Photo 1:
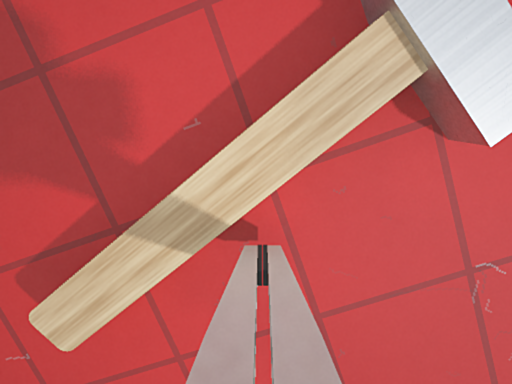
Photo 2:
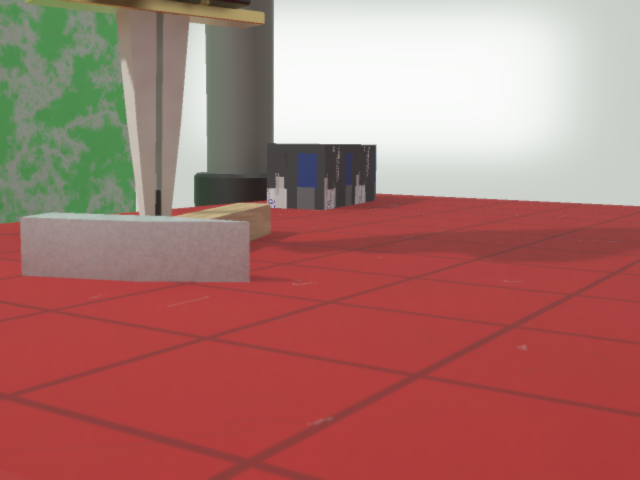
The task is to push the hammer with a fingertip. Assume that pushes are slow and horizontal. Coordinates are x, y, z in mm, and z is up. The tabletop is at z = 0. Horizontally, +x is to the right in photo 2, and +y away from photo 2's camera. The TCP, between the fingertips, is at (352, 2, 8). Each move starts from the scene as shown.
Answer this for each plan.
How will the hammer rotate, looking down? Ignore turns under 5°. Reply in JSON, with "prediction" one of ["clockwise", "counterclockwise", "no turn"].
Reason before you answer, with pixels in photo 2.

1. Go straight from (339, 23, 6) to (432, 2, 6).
Center of mass: (130, 244)
Path: (138, 229) to (324, 236)
Looking along the push, its line passes 92 mm left of the center of mass.
Pushing on the left turns it clockwise.
Answer: {"prediction": "clockwise"}

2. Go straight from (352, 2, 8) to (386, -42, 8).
Center of mass: (130, 244)
Path: (155, 230) to (216, 242)
Looking along the push, its line passes 43 mm left of the center of mass.
Pushing on the left turns it clockwise.
Answer: {"prediction": "clockwise"}

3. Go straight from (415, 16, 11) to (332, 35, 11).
Center of mass: (130, 244)
Path: (289, 222) to (128, 216)
Looking along the push, its line passes 102 mm right of the center of mass.
Pushing on the right turns it counterclockwise.
Answer: {"prediction": "counterclockwise"}
